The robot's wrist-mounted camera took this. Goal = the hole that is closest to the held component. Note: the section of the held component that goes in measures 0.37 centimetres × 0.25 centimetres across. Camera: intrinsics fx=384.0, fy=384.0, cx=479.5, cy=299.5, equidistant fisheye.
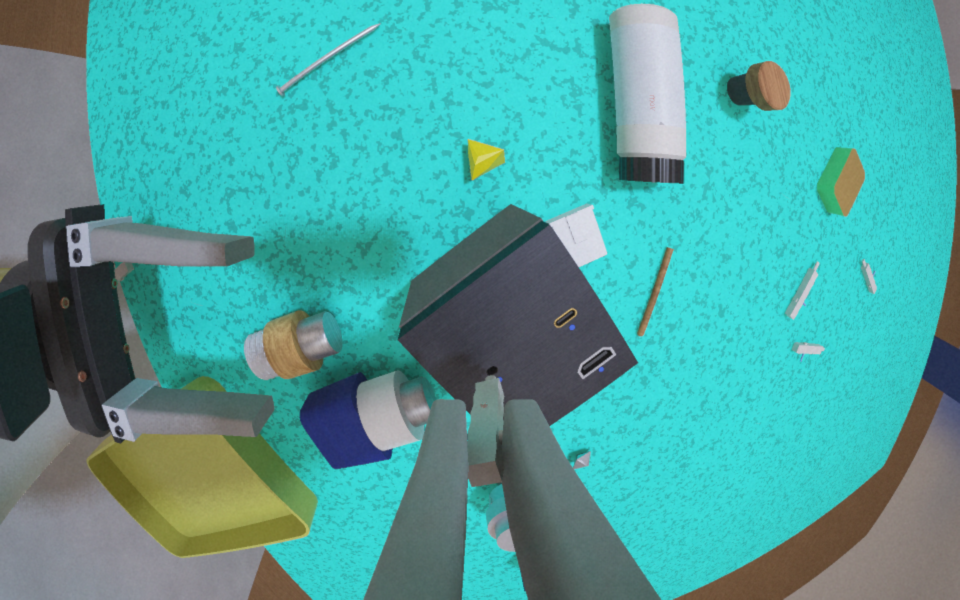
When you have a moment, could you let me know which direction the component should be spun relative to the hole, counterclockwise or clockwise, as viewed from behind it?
Counterclockwise
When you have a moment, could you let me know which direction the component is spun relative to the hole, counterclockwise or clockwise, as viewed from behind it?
Clockwise
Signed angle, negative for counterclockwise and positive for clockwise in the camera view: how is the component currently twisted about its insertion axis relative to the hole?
22°
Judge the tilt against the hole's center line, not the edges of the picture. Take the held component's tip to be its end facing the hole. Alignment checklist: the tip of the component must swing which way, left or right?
left
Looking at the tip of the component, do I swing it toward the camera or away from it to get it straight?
Toward
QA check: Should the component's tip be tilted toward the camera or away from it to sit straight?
The tip should be tilted 8° toward the camera.
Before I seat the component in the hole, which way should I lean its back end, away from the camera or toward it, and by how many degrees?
Away from the camera, by 8 degrees.
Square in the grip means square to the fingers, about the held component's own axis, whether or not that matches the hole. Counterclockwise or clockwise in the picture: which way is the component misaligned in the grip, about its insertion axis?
counterclockwise
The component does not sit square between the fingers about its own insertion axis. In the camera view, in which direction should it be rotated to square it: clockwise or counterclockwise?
Clockwise
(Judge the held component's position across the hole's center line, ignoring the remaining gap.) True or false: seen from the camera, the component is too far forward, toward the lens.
True
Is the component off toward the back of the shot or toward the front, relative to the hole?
Toward the front
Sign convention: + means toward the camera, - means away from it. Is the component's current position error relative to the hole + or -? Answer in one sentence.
The error is +.
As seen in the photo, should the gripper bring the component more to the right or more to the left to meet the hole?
It should bring it more to the right.
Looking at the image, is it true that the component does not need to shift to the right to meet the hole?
No
